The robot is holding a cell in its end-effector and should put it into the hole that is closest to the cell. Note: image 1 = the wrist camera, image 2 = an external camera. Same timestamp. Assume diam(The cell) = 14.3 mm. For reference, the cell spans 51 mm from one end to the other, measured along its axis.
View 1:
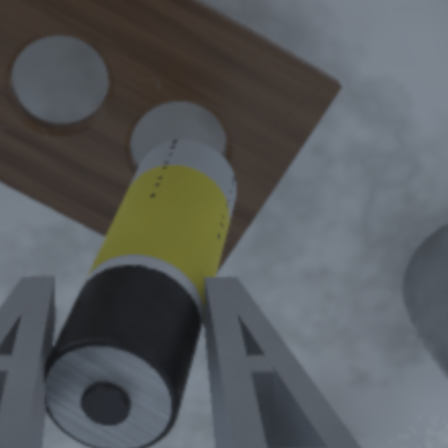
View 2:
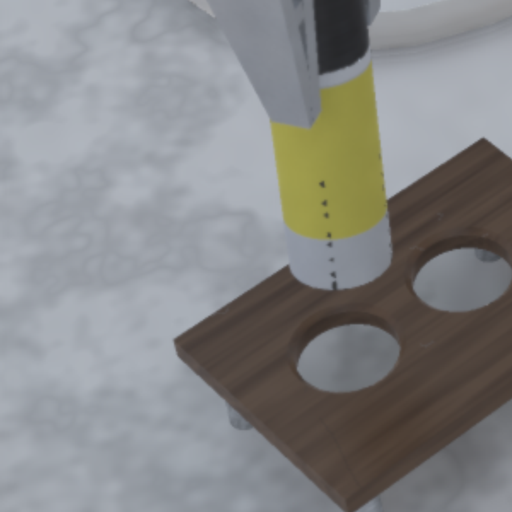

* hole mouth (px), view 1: [178, 149]
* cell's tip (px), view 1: [186, 185]
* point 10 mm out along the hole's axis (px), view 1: [181, 173]
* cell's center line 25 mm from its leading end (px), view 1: [154, 274]
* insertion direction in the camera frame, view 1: [0.05, -0.36, 0.93]
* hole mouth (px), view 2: [346, 347]
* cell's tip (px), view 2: [341, 261]
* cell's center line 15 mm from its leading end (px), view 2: [330, 172]
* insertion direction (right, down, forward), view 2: [0.01, 0.71, 0.71]
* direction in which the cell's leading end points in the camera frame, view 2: [0.00, 0.84, 0.55]
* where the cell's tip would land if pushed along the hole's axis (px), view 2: [359, 350]
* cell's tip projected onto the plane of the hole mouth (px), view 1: [180, 136]
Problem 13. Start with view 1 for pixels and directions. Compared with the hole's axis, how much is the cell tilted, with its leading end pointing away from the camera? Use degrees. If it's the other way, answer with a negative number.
-1
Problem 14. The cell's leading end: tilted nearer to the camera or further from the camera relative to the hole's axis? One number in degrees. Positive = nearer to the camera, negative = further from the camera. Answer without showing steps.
1
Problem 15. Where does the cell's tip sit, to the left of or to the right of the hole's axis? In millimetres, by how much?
0.5 mm right
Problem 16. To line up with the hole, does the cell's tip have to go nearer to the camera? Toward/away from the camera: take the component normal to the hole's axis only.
no
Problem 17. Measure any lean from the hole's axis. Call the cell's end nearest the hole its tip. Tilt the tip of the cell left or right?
Left
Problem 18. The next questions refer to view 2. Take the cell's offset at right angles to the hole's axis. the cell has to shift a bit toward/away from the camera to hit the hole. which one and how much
away, 1.3 mm
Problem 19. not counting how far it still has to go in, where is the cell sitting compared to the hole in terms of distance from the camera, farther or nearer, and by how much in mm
nearer, 1.3 mm
